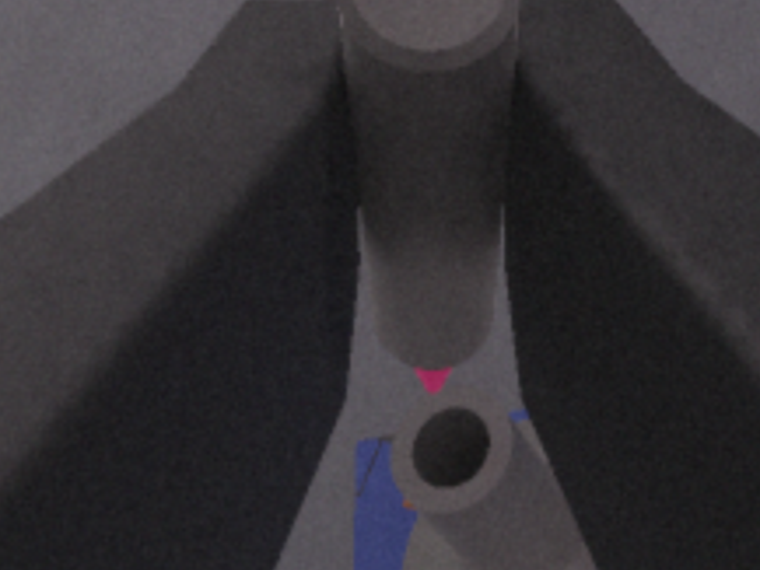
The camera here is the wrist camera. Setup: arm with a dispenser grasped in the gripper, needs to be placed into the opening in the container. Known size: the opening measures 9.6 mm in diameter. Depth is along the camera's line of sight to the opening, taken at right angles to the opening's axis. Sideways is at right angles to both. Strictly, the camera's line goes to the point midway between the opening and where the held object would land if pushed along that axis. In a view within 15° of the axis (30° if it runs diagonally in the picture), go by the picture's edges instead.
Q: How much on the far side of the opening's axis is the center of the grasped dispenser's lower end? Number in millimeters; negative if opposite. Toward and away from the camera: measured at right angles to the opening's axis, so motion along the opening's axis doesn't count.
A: 0.6
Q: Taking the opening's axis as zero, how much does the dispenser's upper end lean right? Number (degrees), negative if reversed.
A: 10.2
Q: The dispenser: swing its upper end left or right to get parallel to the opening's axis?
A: left
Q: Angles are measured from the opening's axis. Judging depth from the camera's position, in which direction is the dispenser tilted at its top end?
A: Toward the camera's position
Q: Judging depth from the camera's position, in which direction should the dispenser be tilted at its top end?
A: Away from the camera's position
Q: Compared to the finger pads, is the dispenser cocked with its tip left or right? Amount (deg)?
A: 0.0 degrees
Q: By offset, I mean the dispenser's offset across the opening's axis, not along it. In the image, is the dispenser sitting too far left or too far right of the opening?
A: Right
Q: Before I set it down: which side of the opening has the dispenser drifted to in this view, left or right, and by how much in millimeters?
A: Right, 2.8 millimeters
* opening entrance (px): [450, 447]
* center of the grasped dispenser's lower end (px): [433, 385]
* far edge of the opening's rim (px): [428, 419]
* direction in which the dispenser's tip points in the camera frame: [0.01, 0.57, 0.82]
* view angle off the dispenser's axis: 16.7 degrees
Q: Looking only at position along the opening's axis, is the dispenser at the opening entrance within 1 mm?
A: no
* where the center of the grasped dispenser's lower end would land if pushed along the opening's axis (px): [466, 426]
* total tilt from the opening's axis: 23.8 degrees
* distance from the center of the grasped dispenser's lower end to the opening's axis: 2.9 mm
